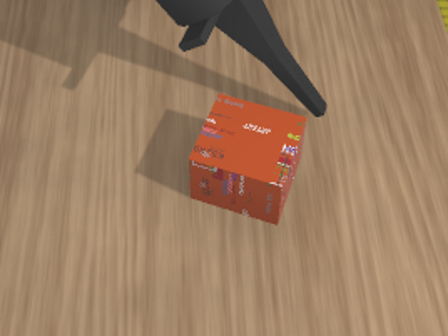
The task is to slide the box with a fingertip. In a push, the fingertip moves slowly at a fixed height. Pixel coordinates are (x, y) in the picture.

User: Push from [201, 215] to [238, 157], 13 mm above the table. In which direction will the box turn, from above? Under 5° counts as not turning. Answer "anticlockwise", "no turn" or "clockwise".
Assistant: clockwise

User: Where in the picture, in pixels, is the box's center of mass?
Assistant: [247, 158]
